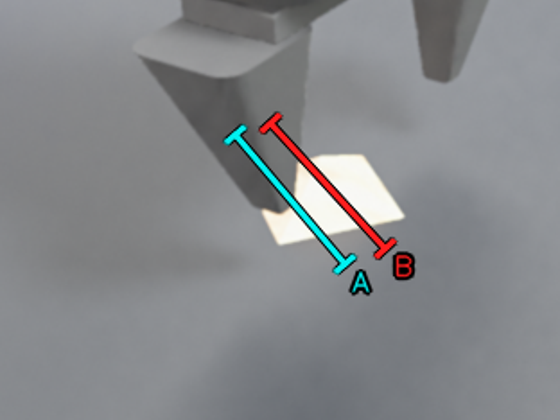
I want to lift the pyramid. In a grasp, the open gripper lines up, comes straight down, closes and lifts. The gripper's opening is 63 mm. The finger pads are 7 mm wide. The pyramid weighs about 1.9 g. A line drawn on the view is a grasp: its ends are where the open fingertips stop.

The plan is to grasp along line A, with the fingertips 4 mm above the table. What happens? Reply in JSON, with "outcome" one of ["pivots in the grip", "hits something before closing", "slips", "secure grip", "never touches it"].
{"outcome": "slips"}
